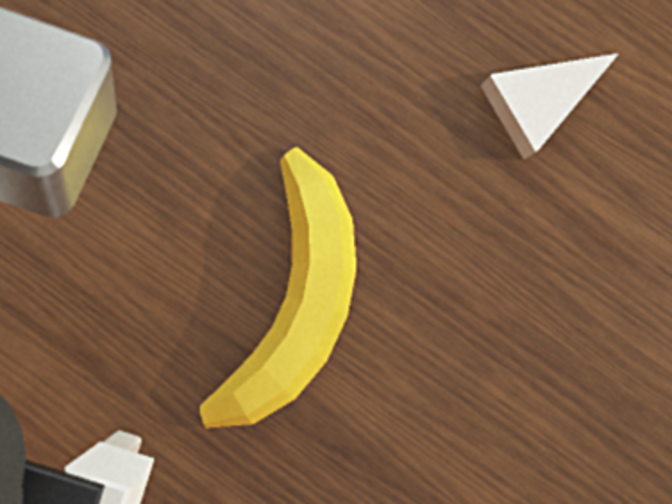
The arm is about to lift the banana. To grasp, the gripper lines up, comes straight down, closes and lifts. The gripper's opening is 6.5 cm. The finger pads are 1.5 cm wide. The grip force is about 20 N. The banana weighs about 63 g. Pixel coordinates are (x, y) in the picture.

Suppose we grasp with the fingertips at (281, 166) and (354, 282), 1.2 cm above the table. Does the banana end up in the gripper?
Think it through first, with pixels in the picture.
Way in: a finger hits the banana at (342, 292).
Answer: No.
